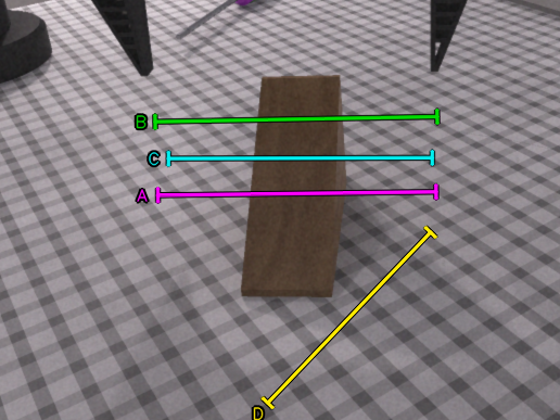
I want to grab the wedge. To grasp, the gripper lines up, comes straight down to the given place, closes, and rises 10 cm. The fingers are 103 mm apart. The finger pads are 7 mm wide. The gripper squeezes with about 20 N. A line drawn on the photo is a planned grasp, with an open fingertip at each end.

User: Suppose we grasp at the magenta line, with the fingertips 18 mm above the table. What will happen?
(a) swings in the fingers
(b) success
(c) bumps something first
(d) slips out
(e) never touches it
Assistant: b
